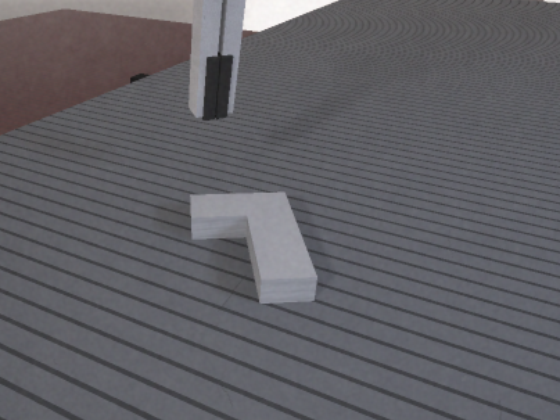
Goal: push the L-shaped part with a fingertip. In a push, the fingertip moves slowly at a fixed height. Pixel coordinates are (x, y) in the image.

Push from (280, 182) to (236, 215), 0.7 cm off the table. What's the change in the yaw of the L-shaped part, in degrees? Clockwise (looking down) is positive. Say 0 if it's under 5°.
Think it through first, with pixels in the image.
In the image, it goes mostly left.
The center of mass is at (257, 233).
The push's line passes above the center of mass.
Pushing left, above the center of mass, turns it counterclockwise.
Answer: -20
